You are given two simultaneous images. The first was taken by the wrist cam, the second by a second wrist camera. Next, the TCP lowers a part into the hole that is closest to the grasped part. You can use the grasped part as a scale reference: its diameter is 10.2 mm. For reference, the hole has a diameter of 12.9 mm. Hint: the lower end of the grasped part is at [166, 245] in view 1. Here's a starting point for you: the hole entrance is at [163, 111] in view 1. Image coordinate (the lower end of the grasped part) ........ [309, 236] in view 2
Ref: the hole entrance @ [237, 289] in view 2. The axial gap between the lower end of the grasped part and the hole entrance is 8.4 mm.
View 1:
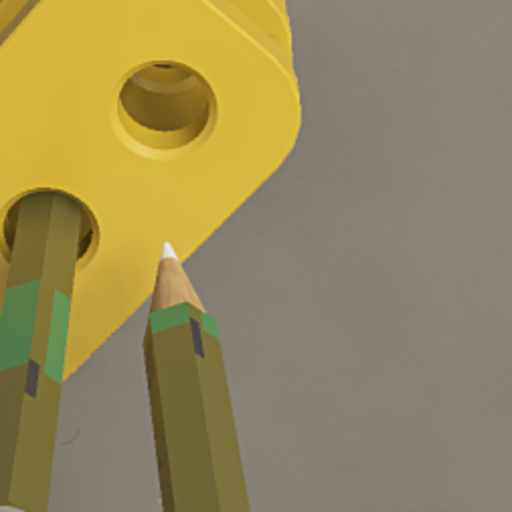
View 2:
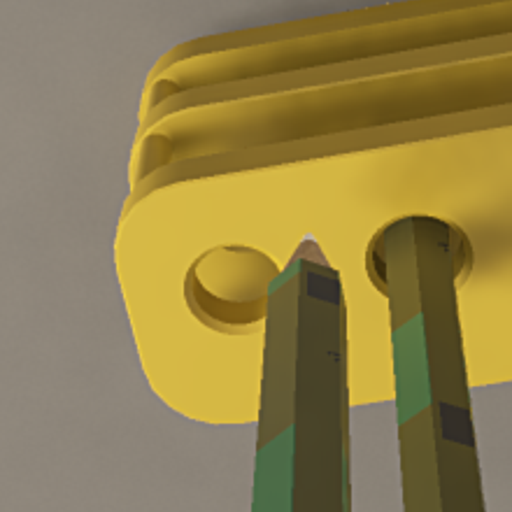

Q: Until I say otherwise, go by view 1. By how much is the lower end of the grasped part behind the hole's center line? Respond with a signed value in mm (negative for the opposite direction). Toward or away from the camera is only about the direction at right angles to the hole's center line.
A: +16.7
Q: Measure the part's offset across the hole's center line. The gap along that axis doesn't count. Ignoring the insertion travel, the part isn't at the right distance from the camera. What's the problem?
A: It's too far from the camera.
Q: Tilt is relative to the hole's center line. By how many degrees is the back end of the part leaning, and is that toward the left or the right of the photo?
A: 6°, toward the right.
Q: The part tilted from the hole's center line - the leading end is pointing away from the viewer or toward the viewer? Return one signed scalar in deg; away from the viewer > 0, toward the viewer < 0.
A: -6
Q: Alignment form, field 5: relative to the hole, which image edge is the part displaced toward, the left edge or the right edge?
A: Right edge
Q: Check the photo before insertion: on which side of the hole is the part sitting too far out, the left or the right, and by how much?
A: The right, 0.9 mm
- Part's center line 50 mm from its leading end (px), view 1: [202, 486]
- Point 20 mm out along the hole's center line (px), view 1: [161, 174]
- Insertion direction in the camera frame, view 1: [-0.05, -0.55, 0.83]
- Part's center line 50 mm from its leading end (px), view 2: [304, 403]
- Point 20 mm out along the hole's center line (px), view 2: [232, 368]
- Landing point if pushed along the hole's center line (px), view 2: [309, 206]
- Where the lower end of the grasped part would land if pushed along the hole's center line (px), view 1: [166, 217]
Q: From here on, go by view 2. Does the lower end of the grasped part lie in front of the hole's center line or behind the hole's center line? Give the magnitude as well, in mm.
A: In front, 13.7 mm
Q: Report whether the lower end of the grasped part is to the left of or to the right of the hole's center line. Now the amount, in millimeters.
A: Right, 9.6 mm
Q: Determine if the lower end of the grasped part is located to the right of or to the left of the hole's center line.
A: Right
